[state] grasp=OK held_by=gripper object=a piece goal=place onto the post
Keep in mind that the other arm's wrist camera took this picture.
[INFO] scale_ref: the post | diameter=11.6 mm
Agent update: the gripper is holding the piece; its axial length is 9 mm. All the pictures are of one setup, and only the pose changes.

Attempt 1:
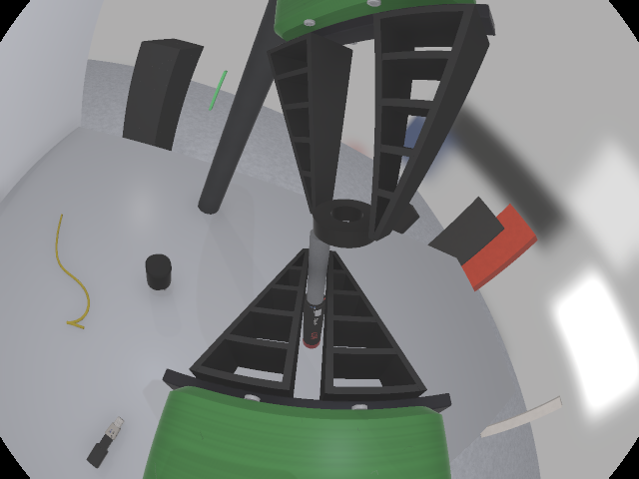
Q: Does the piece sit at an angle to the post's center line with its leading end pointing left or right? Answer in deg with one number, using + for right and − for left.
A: +5
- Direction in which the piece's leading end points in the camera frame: [0.01, 0.82, 0.57]

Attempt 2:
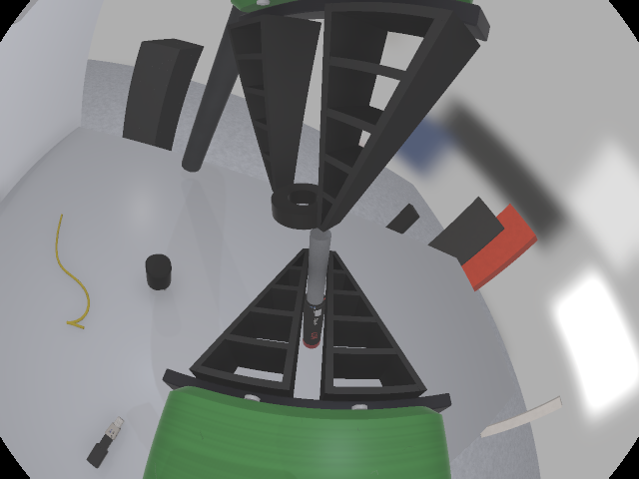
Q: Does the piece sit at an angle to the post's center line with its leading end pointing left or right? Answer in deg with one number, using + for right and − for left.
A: 0
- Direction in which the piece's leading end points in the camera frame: [-0.06, 0.77, 0.64]

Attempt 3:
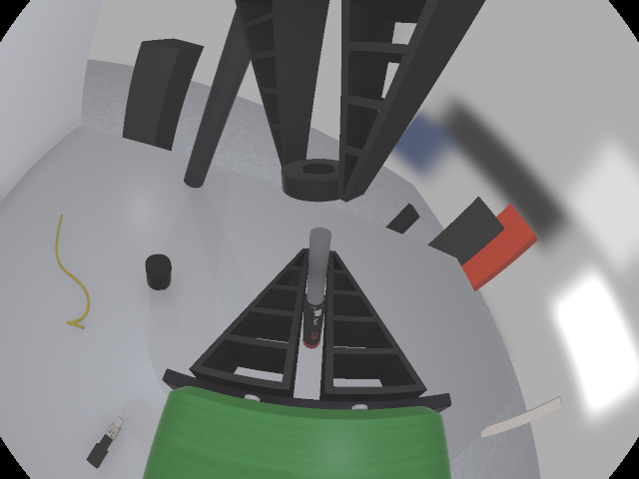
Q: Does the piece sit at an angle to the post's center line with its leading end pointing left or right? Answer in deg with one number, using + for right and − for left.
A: +4
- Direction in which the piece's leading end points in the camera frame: [0.00, 0.82, 0.58]

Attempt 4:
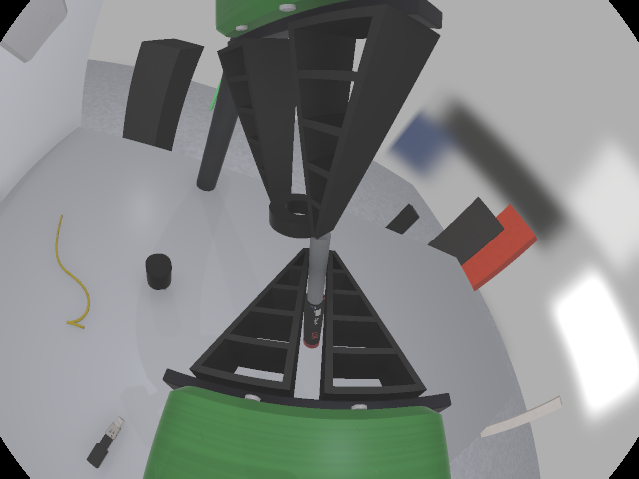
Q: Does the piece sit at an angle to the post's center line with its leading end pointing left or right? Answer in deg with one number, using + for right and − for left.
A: -4
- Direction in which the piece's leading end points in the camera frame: [-0.13, 0.79, 0.60]
